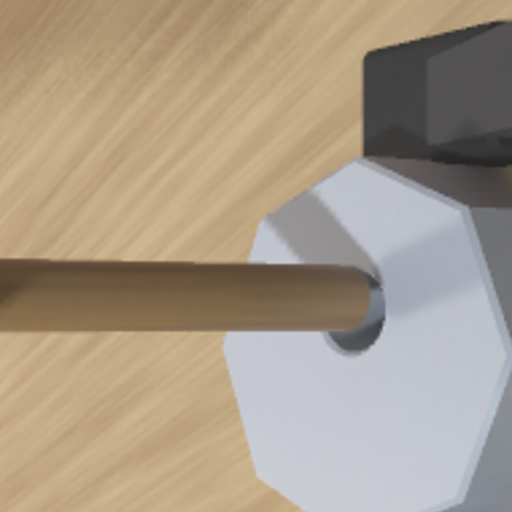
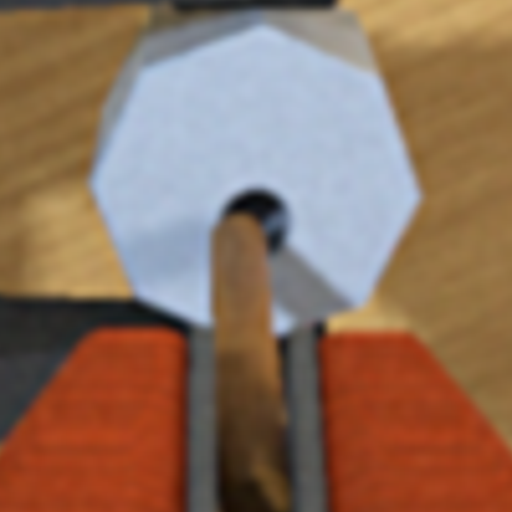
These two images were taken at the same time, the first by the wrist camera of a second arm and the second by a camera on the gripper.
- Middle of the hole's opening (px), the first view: (350, 310)
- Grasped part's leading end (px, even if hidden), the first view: (352, 297)
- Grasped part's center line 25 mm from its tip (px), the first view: (58, 295)
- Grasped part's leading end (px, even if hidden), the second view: (236, 239)
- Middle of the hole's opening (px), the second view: (255, 224)
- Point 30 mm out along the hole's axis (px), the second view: (264, 346)
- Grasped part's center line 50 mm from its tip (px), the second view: (252, 475)
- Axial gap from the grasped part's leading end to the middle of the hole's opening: 1.4 mm
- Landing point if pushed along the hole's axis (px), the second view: (236, 233)
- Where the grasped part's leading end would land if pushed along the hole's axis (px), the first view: (367, 298)
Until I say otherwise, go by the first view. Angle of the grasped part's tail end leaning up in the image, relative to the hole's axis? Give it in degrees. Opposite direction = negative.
0
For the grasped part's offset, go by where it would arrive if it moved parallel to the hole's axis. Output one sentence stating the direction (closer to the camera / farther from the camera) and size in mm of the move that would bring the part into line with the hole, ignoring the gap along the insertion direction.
Move it 1.5 mm farther from the camera.
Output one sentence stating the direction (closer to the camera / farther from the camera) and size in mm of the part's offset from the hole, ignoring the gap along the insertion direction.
The part is 1.5 mm closer to the camera.
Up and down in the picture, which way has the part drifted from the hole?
Up
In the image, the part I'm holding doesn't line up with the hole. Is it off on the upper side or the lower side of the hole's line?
upper
